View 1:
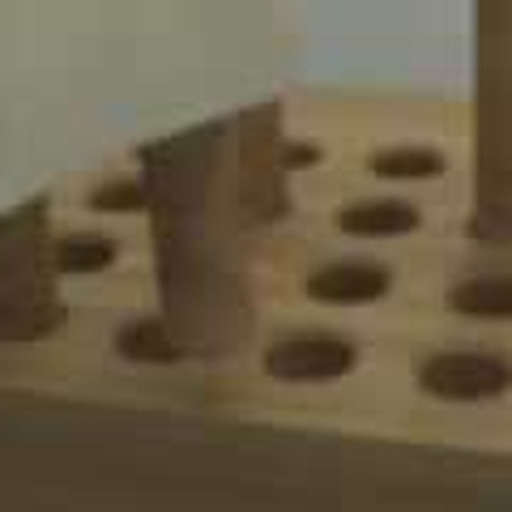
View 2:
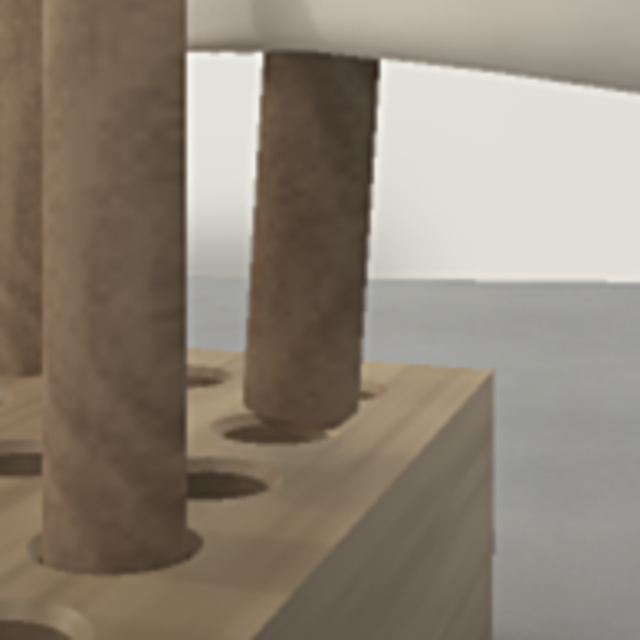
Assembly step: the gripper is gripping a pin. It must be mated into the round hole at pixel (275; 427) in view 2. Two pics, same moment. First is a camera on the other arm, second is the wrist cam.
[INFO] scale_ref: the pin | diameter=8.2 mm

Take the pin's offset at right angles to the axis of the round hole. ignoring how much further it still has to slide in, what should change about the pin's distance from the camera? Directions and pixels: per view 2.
make it farther
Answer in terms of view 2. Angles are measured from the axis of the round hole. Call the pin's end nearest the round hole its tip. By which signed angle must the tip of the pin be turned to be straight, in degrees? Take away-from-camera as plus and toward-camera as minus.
-3°
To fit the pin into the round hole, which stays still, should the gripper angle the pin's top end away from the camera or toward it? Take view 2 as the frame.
Angle the top end 3 degrees away from the camera.
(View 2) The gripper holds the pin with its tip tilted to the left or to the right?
The tip is tilted to the left.
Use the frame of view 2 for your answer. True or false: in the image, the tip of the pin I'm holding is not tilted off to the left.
False
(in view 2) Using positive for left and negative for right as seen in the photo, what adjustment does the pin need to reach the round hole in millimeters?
+1.8 mm
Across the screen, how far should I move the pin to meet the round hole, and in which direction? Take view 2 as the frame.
1.8 mm to the left
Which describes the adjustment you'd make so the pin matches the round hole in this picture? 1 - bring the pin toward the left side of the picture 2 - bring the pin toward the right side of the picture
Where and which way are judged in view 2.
1
